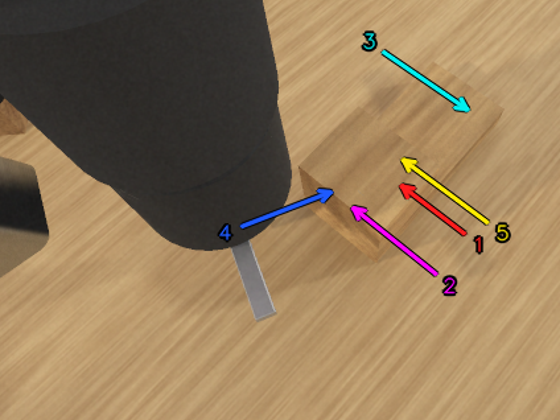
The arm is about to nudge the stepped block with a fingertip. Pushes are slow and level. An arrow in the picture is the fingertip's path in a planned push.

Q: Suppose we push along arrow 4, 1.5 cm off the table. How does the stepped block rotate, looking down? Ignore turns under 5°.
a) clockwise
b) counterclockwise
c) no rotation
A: c
